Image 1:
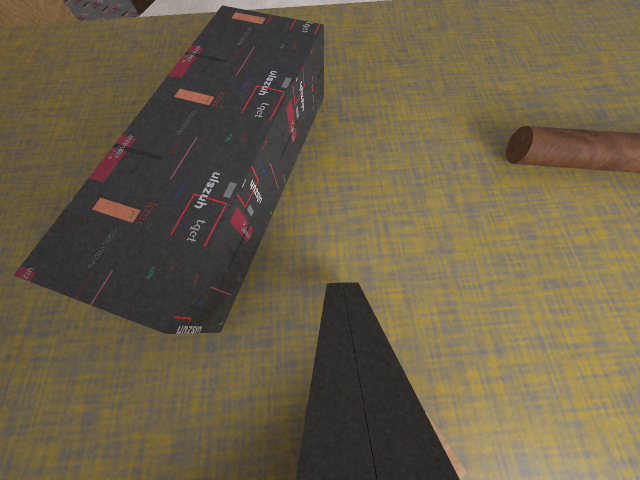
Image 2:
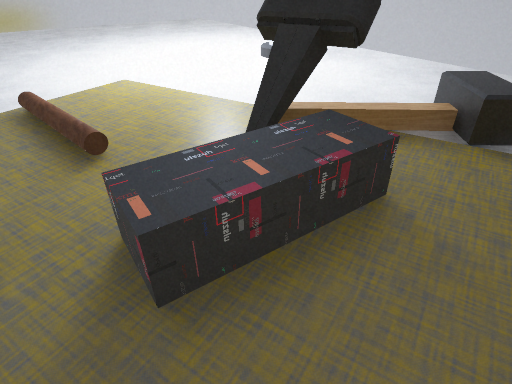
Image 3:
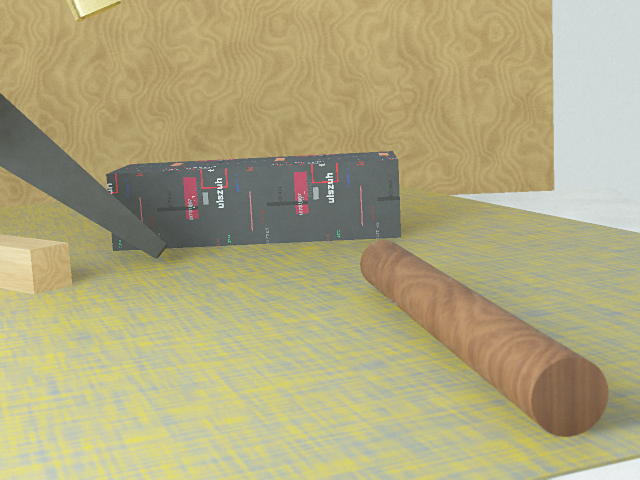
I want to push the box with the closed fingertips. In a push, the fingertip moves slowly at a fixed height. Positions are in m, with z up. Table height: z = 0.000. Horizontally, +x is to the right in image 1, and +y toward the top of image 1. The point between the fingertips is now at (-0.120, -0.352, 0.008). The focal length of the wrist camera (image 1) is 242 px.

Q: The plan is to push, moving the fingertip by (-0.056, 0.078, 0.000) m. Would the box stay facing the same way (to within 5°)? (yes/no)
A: no
